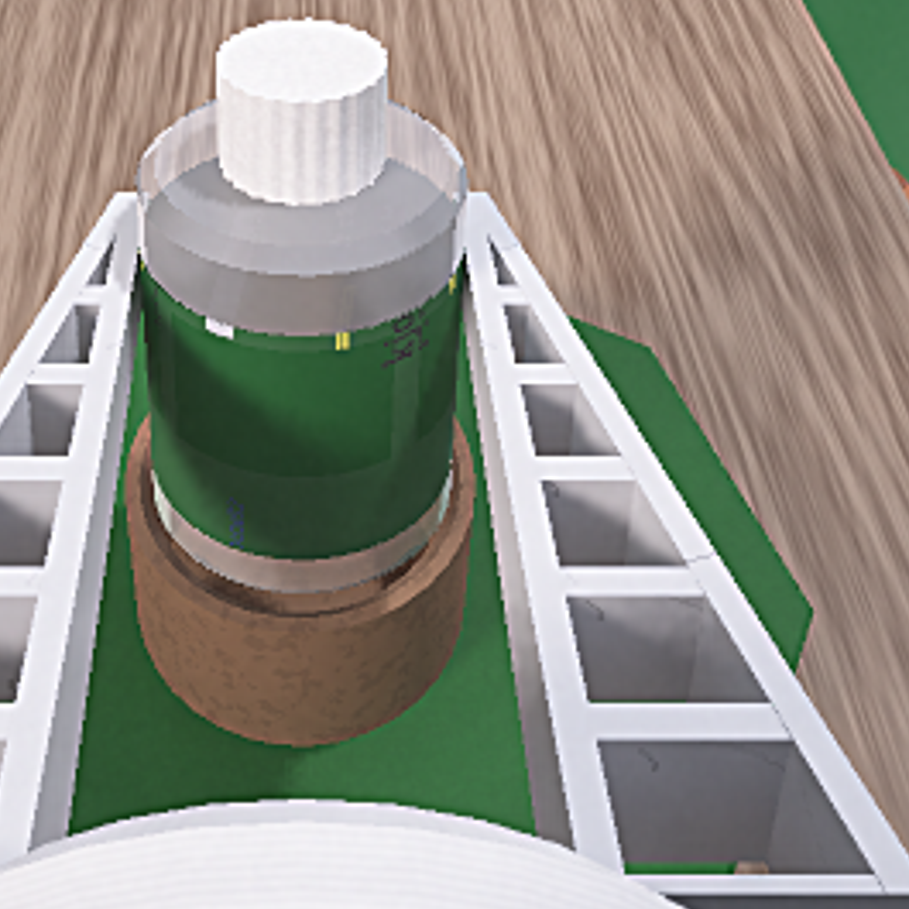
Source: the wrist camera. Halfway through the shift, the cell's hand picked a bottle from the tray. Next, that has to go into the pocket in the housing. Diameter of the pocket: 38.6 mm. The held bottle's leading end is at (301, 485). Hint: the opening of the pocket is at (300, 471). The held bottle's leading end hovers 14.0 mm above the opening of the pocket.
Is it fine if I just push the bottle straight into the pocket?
No. Tilt the bottle's tail end 7° toward the camera, pivoting on its bottom. Shift the bottle 13.0 mm away from the camera. Then push it straight in.
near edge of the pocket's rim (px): (300, 602)
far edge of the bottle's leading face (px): (301, 395)
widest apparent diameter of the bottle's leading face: 261 px
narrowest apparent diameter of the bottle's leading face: 196 px
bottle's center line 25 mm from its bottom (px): (301, 319)
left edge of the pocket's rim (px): (155, 472)
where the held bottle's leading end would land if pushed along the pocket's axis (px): (302, 557)
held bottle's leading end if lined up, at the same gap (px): (299, 399)
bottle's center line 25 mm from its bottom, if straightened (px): (301, 339)
